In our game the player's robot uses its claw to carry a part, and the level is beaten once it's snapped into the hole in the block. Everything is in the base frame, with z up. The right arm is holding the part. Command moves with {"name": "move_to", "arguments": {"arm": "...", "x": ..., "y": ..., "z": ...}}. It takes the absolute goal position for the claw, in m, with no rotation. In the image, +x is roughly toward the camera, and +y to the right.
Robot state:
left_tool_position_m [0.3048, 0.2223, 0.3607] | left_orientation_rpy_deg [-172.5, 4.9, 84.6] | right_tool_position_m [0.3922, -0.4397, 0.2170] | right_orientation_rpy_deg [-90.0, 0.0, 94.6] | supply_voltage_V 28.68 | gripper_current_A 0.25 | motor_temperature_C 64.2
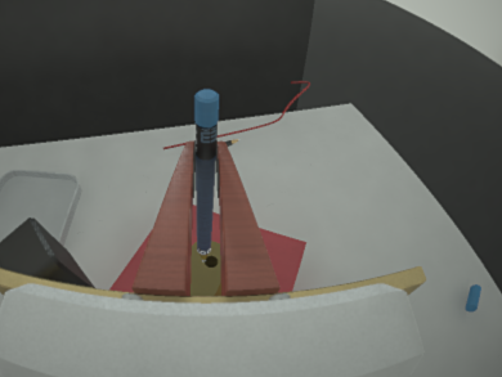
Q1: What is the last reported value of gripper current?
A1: 0.25 A
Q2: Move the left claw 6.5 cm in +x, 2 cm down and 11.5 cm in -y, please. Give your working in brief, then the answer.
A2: Now at [0.3048, 0.2223, 0.3607]
Move by [0.0650, -0.1150, -0.0200]
x: 0.3048 + 0.0650 = 0.3698
y: 0.2223 - 0.1150 = 0.1073
z: 0.3607 - 0.0200 = 0.3407
Answer: {"name": "move_to", "arguments": {"arm": "left", "x": 0.3698, "y": 0.1073, "z": 0.3407}}
